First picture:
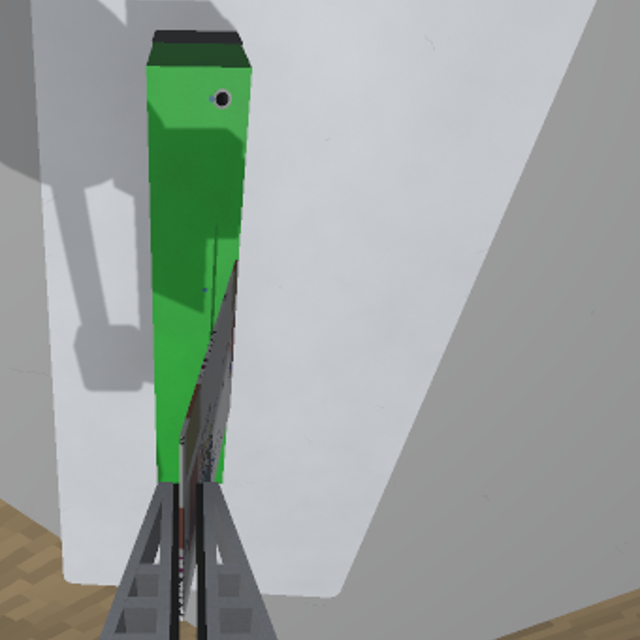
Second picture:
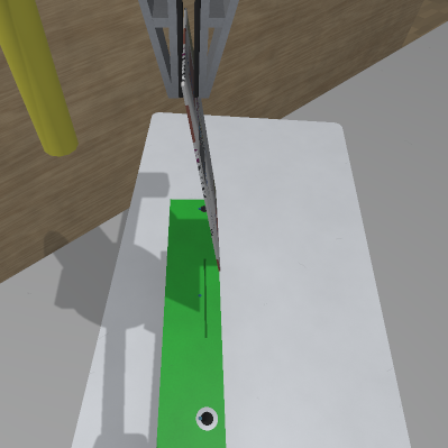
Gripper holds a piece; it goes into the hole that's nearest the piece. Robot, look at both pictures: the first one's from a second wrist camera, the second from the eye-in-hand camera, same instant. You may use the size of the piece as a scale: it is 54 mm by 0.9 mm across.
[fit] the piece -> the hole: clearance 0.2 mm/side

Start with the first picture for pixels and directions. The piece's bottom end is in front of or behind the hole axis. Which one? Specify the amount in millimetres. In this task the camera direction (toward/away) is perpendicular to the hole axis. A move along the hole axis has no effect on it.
In front, 10 mm
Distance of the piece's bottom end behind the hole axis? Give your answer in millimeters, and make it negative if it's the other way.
-10
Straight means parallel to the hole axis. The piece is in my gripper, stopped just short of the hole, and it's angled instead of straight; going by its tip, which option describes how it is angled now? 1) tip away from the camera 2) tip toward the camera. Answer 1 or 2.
1
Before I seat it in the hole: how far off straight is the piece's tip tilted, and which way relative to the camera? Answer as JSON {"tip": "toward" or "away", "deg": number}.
{"tip": "away", "deg": 5}
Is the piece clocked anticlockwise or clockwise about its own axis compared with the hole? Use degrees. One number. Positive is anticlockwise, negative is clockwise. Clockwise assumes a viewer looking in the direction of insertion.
1
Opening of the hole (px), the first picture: (213, 289)
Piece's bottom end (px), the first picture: (232, 339)
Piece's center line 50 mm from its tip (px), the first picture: (208, 433)
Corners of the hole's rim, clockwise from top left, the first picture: (214, 227), (218, 227), (212, 344), (209, 344)
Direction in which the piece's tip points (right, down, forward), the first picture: [0.18, -0.56, 0.81]
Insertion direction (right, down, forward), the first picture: [0.00, -0.62, 0.79]
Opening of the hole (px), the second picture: (205, 295)
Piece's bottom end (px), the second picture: (217, 227)
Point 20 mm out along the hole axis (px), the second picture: (206, 279)
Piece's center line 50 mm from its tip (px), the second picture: (202, 141)
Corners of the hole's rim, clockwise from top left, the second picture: (203, 260), (205, 260), (207, 336), (204, 336)
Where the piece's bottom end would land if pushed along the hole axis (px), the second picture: (211, 280)
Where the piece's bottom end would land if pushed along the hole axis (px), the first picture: (224, 266)
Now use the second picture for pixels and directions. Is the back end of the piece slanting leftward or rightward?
It slants leftward.
